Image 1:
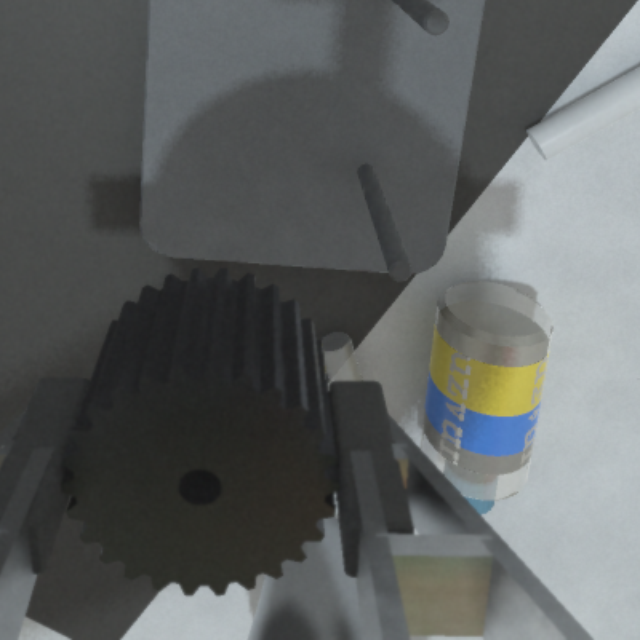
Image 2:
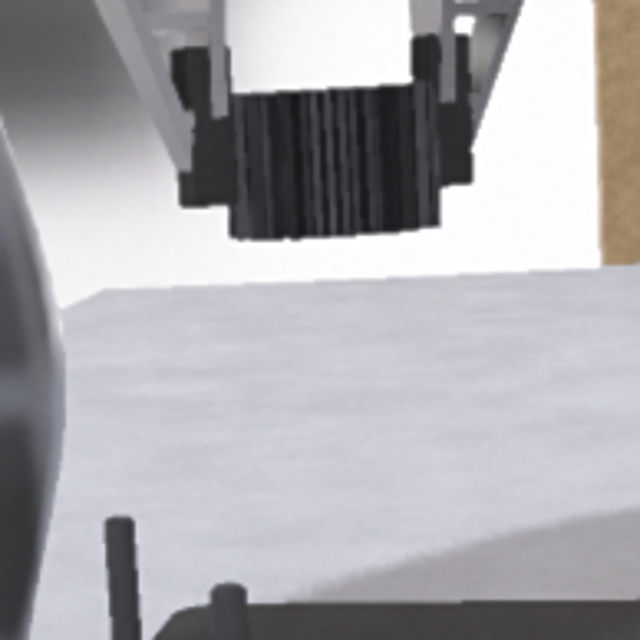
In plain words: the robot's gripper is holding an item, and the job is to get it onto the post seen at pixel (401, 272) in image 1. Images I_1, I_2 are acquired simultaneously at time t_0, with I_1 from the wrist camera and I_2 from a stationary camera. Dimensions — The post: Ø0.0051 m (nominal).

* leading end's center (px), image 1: (213, 367)
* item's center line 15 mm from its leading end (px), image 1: (205, 440)
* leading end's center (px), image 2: (335, 232)
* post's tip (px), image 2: (118, 517)
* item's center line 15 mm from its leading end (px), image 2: (330, 137)
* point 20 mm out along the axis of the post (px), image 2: (110, 394)
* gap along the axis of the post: 42.8 mm
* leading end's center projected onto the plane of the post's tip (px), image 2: (347, 497)
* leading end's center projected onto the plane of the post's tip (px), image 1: (227, 236)

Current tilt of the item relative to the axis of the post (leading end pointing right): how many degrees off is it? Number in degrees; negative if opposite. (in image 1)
0

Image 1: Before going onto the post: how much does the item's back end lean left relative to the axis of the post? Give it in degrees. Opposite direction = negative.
0

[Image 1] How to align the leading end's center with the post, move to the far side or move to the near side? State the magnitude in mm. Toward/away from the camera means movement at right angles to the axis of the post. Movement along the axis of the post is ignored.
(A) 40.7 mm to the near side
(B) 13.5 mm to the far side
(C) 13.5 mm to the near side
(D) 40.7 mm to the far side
B

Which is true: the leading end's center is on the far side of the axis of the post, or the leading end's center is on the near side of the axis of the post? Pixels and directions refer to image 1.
near side

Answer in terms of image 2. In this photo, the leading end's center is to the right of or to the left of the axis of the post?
right

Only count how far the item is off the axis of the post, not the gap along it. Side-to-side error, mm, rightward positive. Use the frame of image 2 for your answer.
37.2 mm
